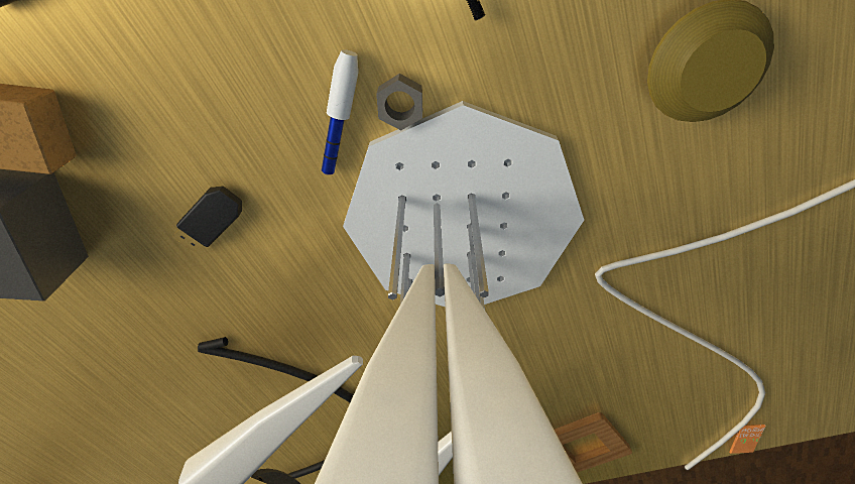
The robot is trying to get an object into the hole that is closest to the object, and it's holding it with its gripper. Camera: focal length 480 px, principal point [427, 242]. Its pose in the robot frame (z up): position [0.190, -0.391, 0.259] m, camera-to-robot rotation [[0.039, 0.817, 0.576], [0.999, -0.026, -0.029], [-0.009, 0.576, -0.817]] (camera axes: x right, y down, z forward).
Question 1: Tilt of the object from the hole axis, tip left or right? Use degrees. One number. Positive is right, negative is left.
0

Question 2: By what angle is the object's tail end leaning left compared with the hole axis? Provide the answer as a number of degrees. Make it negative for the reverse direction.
0

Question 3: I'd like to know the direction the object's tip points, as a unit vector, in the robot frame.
[0.15, -0.01, -0.99]

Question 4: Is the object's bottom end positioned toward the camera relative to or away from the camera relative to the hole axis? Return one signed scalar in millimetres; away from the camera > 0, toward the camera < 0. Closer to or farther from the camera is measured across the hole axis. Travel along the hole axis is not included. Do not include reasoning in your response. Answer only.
0.0

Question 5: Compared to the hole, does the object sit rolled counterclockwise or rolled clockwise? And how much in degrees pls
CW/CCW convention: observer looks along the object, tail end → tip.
Unclear from this view: probably between 21 degrees clockwise and 15 degrees counterclockwise. A closer look or another angle would help.

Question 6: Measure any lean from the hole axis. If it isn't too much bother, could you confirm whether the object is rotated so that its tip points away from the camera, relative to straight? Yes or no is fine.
Yes

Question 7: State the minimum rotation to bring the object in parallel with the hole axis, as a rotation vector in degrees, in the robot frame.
[1, 9, 0]

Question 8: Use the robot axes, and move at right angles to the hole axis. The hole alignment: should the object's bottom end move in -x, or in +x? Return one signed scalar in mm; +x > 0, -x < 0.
0.0

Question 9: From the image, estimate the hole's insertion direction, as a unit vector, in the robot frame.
[0.00, 0.00, -1.00]

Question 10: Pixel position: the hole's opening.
[436, 197]

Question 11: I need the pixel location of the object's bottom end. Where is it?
[436, 206]

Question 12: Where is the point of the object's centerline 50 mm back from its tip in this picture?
[438, 255]

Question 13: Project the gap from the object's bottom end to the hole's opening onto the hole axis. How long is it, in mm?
8.0 mm

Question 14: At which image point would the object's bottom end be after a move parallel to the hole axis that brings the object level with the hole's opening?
[436, 197]

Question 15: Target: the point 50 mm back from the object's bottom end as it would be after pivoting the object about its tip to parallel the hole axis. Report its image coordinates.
[437, 271]
